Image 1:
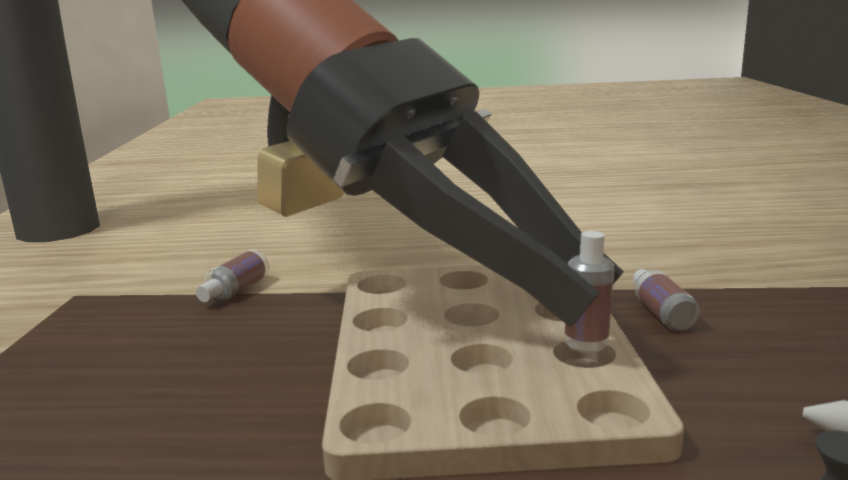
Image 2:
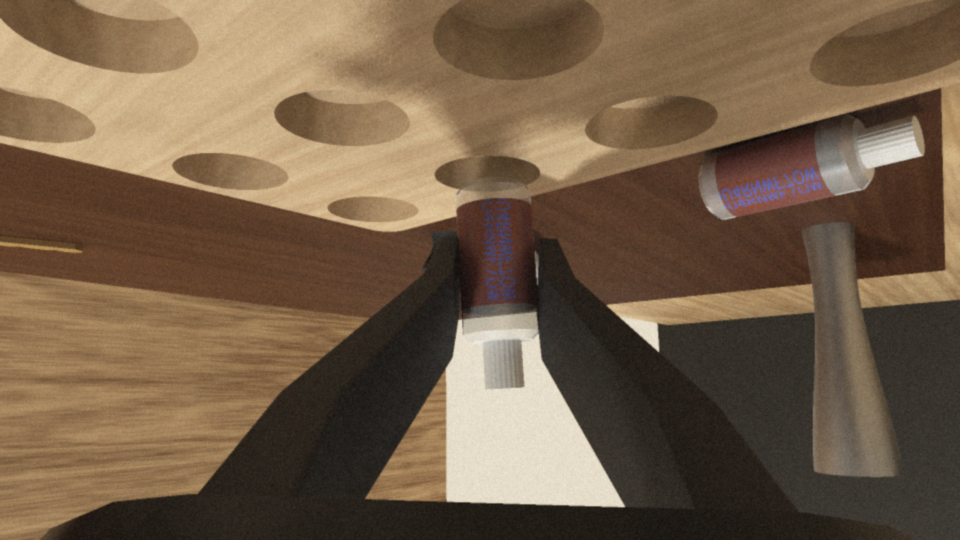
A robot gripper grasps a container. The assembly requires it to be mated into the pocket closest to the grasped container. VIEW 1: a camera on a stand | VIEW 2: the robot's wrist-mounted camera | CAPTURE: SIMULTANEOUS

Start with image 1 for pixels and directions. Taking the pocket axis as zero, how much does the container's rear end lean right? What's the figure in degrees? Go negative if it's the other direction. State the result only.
+1

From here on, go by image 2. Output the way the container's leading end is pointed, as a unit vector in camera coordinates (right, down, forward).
[-0.06, -0.98, 0.19]

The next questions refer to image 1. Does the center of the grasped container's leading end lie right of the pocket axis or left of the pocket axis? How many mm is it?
Right, 0.6 mm

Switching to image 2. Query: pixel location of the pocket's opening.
(487, 175)

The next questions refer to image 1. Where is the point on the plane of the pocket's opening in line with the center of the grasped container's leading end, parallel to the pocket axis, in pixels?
(585, 351)

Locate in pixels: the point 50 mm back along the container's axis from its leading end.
(592, 241)

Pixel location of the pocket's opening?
(584, 352)

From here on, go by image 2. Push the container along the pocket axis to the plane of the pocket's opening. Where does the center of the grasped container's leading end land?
(492, 175)

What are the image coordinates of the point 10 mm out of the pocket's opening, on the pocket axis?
(487, 210)

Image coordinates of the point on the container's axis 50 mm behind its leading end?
(504, 374)

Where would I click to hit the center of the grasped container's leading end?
(492, 187)

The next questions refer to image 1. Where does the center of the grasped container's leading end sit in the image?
(585, 345)

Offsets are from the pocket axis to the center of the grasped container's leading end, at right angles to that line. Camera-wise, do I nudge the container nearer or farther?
nearer

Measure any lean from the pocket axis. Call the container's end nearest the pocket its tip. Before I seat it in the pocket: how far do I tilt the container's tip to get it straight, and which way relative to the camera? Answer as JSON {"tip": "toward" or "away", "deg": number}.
{"tip": "away", "deg": 2}

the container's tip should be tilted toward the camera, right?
no

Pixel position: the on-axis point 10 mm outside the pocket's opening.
(585, 333)
